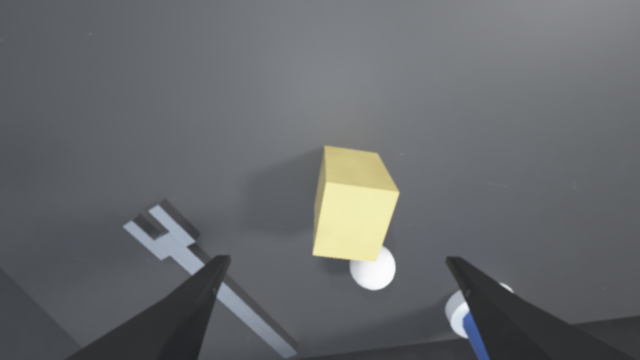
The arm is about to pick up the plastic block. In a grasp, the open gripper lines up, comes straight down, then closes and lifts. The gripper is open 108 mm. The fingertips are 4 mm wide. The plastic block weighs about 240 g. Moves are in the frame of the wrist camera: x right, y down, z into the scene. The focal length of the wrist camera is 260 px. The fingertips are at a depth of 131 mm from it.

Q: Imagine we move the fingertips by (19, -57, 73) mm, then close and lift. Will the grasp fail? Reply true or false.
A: true

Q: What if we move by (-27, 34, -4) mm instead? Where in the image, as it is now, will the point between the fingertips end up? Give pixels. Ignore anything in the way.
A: (283, 330)

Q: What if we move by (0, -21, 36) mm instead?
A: (334, 208)
